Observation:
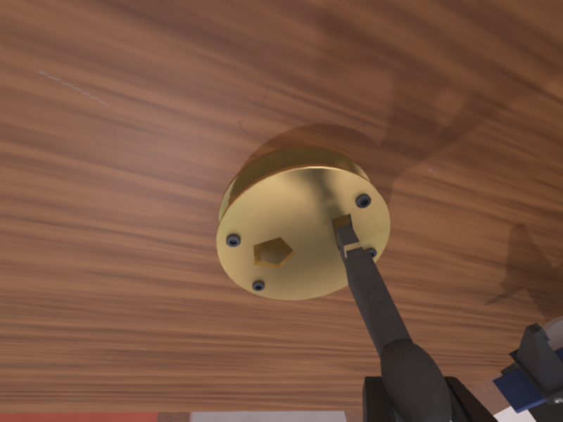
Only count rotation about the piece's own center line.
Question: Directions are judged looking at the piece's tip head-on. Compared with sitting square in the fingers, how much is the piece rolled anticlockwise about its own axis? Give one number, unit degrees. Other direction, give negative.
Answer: -14.1
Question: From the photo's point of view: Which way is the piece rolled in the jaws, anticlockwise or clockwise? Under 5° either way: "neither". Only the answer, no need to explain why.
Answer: Anticlockwise
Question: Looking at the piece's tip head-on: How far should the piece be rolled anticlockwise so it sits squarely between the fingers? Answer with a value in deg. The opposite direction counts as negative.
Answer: 14.1
